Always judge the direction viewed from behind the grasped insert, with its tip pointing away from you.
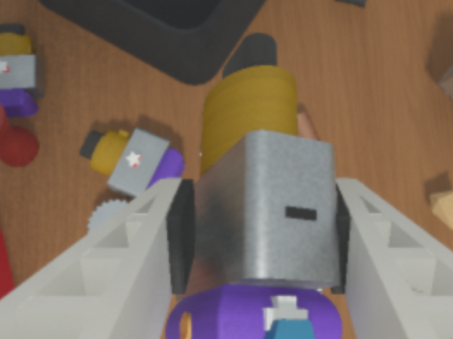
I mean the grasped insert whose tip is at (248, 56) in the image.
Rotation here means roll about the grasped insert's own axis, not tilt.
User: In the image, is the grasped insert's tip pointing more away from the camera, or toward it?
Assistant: away
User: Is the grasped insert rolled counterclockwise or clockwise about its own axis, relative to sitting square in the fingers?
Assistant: clockwise
